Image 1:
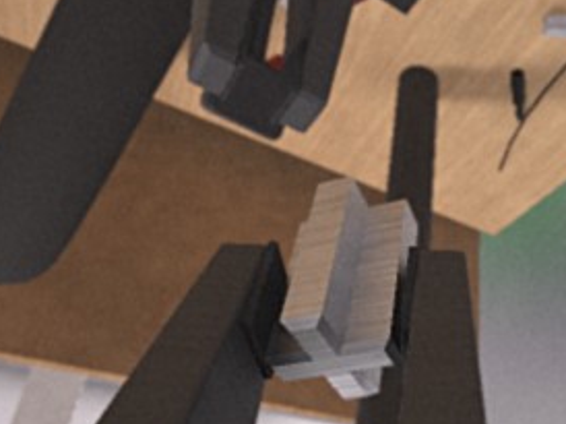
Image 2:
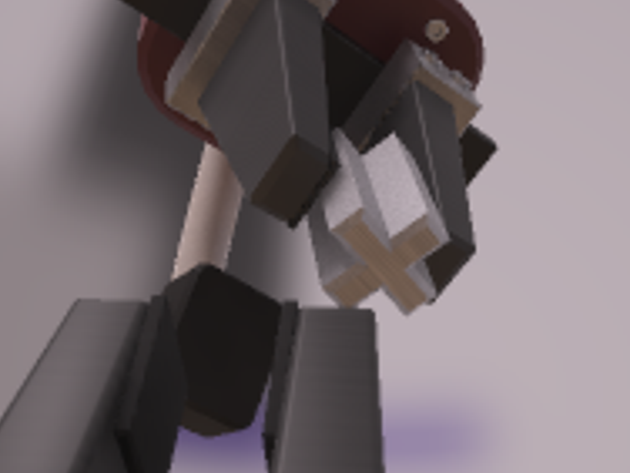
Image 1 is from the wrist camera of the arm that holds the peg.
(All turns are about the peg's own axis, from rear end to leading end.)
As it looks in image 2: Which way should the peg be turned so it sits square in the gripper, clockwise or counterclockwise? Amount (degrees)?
counterclockwise, 18 deg
